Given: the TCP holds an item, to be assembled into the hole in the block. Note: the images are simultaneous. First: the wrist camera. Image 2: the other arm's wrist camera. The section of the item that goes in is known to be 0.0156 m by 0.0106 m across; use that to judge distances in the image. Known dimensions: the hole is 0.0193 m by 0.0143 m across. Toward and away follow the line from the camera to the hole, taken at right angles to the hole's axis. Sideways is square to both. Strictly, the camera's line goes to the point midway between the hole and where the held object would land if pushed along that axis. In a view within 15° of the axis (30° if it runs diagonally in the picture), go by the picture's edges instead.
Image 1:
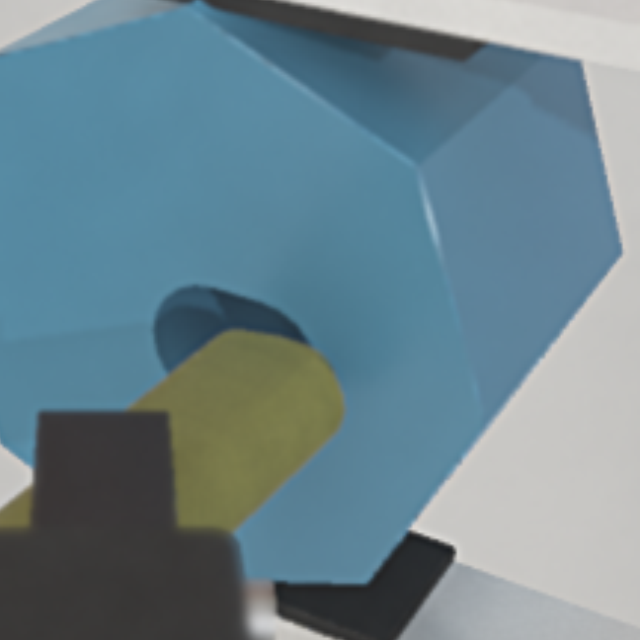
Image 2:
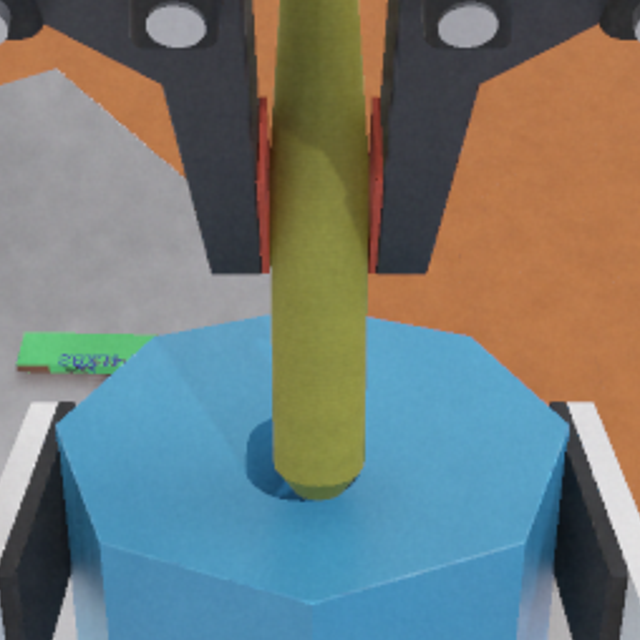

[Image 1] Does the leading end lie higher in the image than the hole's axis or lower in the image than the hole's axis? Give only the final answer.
Lower

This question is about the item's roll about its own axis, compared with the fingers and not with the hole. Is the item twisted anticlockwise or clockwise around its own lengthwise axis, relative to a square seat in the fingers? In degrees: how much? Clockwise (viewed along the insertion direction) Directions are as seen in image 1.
0°

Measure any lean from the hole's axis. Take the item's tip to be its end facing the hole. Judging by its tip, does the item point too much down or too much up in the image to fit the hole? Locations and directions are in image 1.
down

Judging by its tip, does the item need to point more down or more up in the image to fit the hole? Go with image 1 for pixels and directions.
up

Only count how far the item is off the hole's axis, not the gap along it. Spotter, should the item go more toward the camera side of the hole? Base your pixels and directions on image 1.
No

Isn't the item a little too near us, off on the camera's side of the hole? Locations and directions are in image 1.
Yes

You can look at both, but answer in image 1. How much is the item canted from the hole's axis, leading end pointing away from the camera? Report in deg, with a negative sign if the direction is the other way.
-2
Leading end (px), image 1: (293, 369)
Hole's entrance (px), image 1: (233, 355)
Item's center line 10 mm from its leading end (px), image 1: (240, 415)
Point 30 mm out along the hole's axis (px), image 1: (70, 504)
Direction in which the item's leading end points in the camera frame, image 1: [0.58, -0.47, 0.67]
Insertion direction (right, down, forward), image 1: [0.54, -0.48, 0.69]
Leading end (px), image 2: (318, 477)
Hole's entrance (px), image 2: (302, 454)
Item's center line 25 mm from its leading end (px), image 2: (318, 286)
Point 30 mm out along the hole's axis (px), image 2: (302, 237)
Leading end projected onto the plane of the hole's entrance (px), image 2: (318, 491)
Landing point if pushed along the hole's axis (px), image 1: (302, 360)
